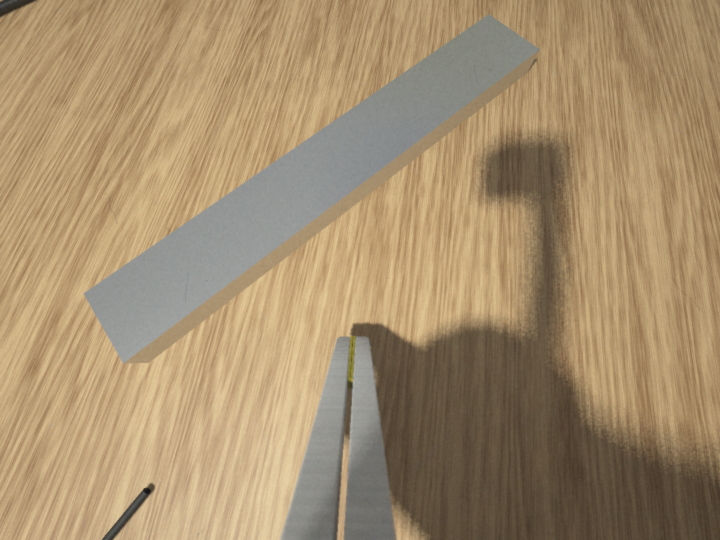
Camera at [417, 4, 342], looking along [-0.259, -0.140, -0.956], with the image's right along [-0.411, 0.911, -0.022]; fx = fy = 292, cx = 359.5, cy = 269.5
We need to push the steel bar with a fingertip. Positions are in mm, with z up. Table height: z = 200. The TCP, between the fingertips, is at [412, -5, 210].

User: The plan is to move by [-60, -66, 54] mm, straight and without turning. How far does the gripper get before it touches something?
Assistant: All the way

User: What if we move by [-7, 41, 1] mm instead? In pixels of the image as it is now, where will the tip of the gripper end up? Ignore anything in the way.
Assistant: [449, 365]

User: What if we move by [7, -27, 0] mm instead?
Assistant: [291, 327]

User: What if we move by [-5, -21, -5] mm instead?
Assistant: [317, 311]
